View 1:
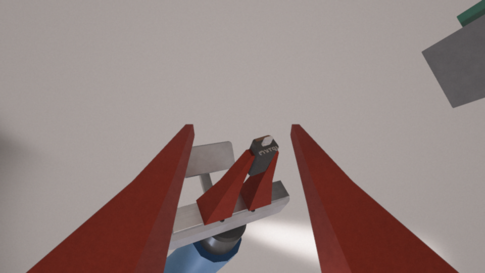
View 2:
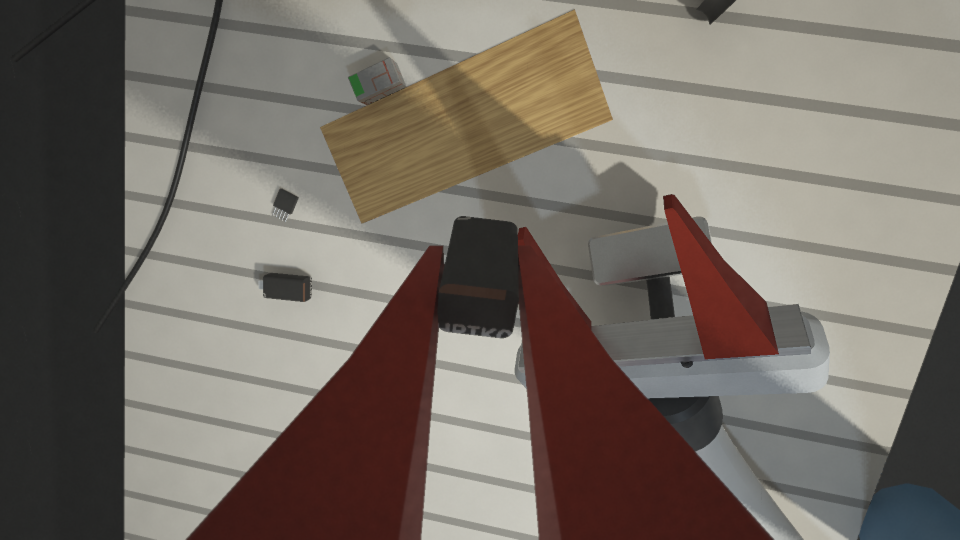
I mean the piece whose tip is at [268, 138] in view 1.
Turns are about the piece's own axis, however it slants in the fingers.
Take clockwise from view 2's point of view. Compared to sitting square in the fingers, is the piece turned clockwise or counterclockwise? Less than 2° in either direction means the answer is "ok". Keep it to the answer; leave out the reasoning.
clockwise

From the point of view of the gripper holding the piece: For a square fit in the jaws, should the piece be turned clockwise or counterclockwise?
counterclockwise

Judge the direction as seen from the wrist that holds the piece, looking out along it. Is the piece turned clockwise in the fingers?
yes
